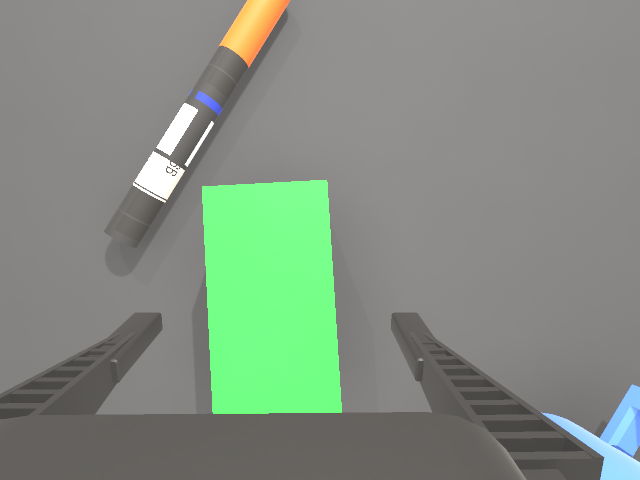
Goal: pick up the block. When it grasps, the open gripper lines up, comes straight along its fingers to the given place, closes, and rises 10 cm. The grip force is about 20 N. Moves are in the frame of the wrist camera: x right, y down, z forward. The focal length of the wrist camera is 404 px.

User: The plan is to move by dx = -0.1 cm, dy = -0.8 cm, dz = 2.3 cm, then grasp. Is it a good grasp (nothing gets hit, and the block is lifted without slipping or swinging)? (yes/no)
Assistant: yes
